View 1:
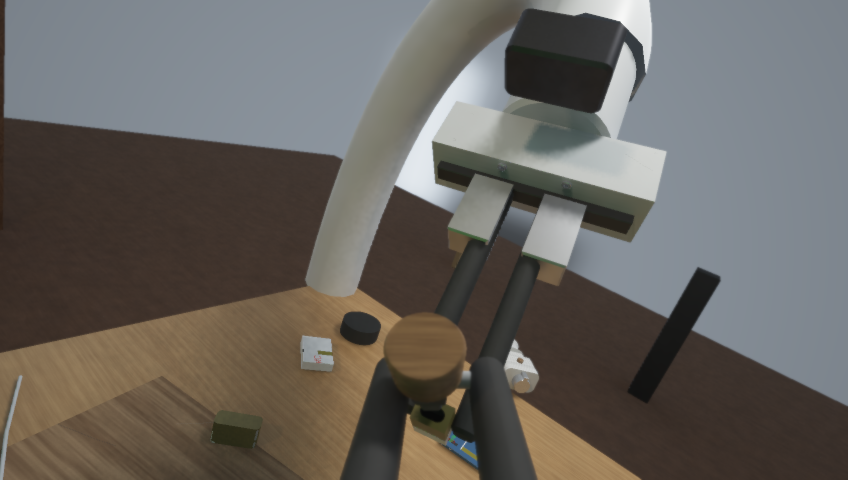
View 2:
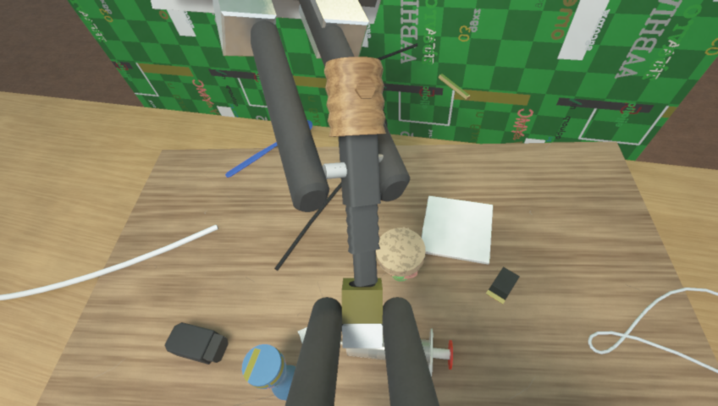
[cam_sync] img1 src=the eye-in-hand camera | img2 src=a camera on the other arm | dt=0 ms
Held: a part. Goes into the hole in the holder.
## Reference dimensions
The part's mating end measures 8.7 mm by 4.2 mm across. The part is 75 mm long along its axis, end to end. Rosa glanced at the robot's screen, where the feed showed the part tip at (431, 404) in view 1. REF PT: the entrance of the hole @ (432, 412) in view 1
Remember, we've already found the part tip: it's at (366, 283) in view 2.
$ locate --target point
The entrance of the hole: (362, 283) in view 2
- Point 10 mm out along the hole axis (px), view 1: (431, 405)
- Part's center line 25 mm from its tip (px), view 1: (429, 390)
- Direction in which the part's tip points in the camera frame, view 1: [0.03, 0.50, 0.87]
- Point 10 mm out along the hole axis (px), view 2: (362, 258)
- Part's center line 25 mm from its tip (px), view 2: (362, 215)
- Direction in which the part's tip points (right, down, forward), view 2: [0.06, 0.98, 0.18]
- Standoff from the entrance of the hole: 1.3 mm
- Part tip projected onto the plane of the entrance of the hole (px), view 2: (366, 286)
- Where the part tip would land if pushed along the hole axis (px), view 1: (431, 405)
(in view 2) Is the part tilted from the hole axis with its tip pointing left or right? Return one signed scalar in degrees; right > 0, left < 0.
3
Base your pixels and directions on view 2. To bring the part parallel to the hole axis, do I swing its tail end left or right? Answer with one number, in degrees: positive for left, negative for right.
-3
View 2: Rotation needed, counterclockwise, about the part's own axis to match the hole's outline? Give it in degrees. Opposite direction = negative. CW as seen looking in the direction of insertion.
-23
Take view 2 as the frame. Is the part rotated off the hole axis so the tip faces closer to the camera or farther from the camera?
Closer
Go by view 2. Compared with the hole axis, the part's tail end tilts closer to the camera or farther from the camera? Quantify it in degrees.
4 degrees farther
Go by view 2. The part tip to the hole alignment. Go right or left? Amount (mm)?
1.4 mm left
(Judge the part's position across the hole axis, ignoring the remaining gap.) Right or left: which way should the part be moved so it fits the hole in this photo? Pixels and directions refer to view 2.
left
